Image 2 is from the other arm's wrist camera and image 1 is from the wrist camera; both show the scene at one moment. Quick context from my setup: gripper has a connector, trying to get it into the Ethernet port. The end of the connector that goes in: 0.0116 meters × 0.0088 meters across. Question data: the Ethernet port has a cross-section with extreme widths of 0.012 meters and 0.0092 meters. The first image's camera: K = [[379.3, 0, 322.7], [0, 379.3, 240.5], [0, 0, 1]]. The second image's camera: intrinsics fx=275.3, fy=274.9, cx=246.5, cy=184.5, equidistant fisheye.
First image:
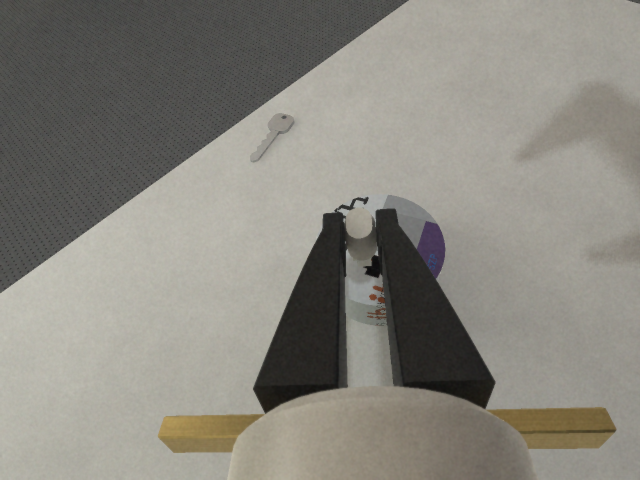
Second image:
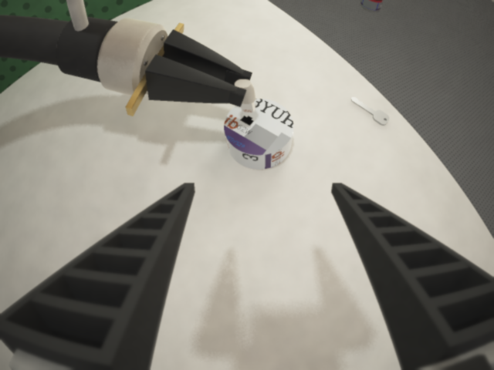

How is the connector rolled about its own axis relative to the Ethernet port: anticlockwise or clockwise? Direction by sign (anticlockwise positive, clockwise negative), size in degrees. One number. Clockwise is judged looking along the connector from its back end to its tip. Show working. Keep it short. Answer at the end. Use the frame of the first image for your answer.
Across its tip, its midline runs from [355, 256] to [373, 254]
Matched to the Ethernet port, that would run from [355, 252] to [372, 257]
So it's rolled about 23° anticlockwise
So: +23
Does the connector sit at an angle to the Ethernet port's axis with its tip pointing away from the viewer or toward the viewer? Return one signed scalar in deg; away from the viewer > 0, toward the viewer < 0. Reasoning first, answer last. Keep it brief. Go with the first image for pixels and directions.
Tip at [364, 255]
30 mm back along its center line: [359, 227]
If it were straight, that would be at [362, 221]
The difference has a component of 6.5 px toward the viewer
At about 1.98 px/mm, that's 6.5 / 1.98 = 3.3 mm
Its back end leans asin(3.3 / 30) = 6° that way, so its tip points away from the viewer
So: +6
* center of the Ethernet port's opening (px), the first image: [375, 266]
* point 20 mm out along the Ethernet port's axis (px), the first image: [375, 246]
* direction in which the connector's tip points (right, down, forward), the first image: [0.16, 0.42, 0.89]
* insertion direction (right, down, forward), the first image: [0.12, 0.52, 0.85]
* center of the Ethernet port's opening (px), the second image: [247, 120]
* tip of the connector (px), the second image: [248, 109]
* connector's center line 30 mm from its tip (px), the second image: [243, 87]
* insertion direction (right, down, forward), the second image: [0.05, 0.39, 0.92]
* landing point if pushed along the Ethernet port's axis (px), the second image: [249, 116]
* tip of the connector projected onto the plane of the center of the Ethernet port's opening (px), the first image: [364, 265]
